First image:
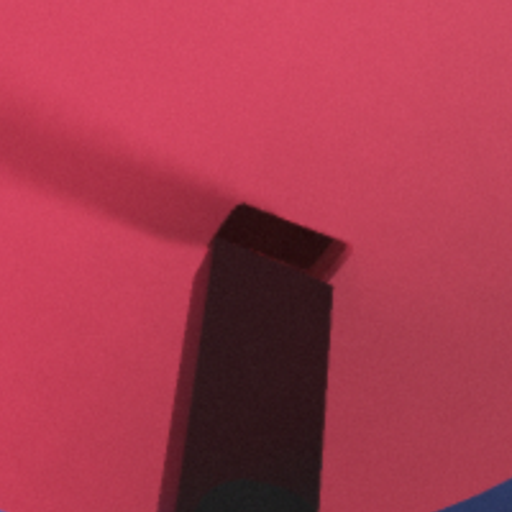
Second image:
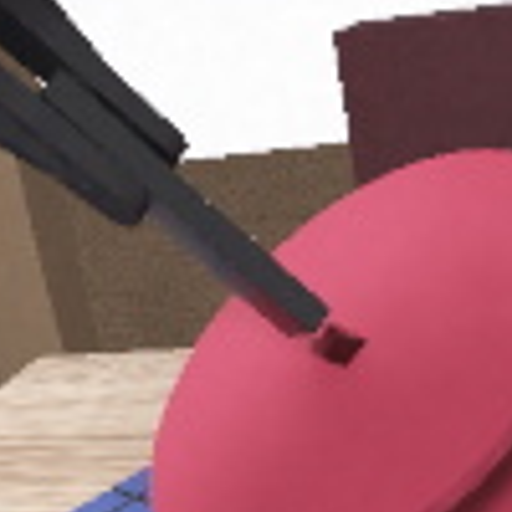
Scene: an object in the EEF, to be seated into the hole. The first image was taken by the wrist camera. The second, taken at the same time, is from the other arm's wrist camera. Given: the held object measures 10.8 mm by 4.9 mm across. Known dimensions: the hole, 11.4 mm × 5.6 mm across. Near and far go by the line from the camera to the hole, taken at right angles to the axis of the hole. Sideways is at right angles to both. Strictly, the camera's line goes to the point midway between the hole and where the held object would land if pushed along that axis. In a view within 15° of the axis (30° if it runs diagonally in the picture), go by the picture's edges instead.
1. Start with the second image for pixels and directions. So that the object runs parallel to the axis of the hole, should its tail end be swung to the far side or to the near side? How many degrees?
14° to the near side

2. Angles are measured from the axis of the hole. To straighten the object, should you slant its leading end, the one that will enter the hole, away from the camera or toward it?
away

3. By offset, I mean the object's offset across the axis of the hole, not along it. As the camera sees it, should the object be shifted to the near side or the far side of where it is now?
the near side

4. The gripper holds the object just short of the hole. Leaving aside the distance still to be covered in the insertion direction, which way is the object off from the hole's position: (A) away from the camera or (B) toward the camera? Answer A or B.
A

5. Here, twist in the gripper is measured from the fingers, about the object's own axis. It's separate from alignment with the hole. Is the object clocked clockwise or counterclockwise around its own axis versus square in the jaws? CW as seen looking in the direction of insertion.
clockwise

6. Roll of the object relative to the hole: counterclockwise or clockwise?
counterclockwise

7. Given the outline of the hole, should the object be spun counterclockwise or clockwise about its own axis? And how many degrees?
8° clockwise
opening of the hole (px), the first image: [278, 250]
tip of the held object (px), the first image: [263, 280]
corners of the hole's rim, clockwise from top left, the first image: [240, 205], [351, 248], [314, 292], [205, 252]
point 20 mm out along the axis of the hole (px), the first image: [325, 424]
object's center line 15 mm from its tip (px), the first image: [250, 401]
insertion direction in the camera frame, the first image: [-0.17, -0.81, 0.57]
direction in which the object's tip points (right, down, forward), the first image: [0.08, -0.75, 0.66]
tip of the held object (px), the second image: [310, 324]
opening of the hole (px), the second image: [336, 345]
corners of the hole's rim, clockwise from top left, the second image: [329, 324], [367, 339], [344, 367], [307, 350]
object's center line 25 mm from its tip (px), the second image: [188, 218]
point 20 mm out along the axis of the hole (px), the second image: [255, 260]
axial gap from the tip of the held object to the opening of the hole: 4.6 mm
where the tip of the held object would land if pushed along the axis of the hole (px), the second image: [328, 342]
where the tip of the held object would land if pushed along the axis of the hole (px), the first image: [253, 243]

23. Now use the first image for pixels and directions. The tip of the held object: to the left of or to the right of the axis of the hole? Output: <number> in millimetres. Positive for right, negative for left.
-1.9

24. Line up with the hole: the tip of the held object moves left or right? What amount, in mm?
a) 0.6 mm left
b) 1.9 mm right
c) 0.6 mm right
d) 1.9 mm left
b
